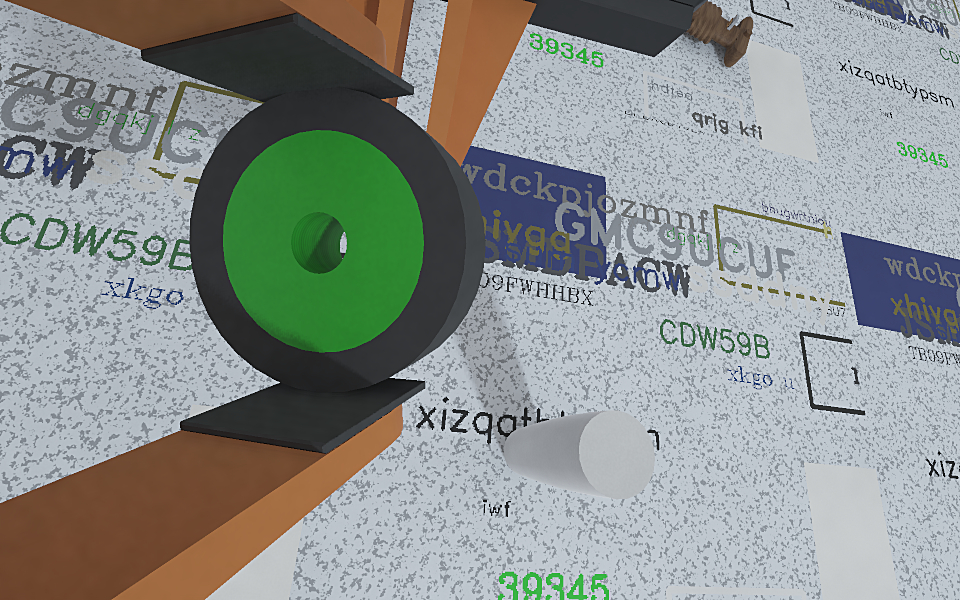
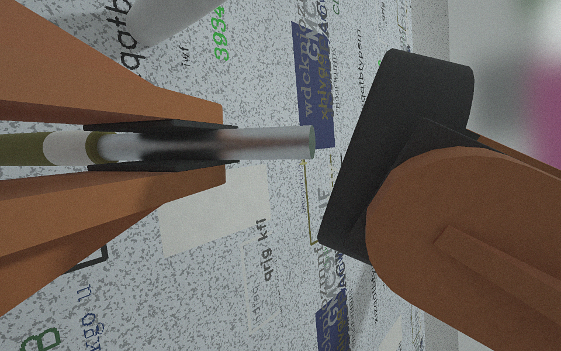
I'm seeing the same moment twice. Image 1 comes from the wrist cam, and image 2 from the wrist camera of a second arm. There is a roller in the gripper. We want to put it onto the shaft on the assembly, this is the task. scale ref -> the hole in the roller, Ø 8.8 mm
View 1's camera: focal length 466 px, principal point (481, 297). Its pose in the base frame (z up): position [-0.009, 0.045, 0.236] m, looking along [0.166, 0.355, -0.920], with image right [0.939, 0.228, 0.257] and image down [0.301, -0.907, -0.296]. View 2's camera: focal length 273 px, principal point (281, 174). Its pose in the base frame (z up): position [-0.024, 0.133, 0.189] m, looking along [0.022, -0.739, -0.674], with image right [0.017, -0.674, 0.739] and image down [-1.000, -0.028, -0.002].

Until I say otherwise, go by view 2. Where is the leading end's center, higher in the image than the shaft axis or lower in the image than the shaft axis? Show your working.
Leading end at (350, 150), shaft at (312, 142)
Gap along the axis ≈ 7.3 mm
Pushed straight on, it lands at (318, 151)
Its miss has a component of 8.9 px down in the image
Scale that way ≈ 4.55 px/mm
Offset = 8.9 / 4.55 = 2.0 mm
Answer: Lower
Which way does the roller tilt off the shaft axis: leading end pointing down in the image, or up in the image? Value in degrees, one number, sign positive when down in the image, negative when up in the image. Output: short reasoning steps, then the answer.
Leading end at (350, 150)
10 mm back along its center line: (394, 165)
If it were straight, that would be at (398, 149)
The difference has a component of 15.7 px down in the image
At about 4.62 px/mm, that's 15.7 / 4.62 = 3.4 mm
Its back end leans asin(3.4 / 10) = 20° that way, so its leading end points up in the image
Answer: -20
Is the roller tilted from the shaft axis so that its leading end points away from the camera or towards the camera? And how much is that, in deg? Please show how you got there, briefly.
If it were straight, the roller would be seen about 87° from end-on
It's seen about 89° from end-on
Its back end leans 89 - 87 = 2° away from the camera, so its leading end points towards the camera
Answer: Towards, 2°
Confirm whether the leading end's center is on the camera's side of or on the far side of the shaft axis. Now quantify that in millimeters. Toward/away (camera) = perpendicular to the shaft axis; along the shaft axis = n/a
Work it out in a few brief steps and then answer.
Leading end at (350, 150), shaft at (312, 142)
Gap along the axis ≈ 7.3 mm
Pushed straight on, it lands at (318, 151)
Its miss has a component of 6.1 px away from the camera
Scale that way ≈ 0.81 px/mm
Offset = 6.1 / 0.81 = 7.5 mm
Answer: Far side, 7.5 mm
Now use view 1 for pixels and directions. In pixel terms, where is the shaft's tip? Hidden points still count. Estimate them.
(385, 208)
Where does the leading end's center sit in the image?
(363, 246)
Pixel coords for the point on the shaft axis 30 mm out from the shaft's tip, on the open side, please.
(368, 191)
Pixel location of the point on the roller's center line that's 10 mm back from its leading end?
(333, 244)
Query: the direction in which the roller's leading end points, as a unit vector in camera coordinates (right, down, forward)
[0.20, -0.07, 0.98]
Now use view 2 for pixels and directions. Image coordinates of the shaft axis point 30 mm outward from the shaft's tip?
(482, 138)
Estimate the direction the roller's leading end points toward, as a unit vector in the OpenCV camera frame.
[-0.91, -0.34, 0.23]
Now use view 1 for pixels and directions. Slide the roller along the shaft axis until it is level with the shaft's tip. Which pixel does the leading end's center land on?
(367, 246)
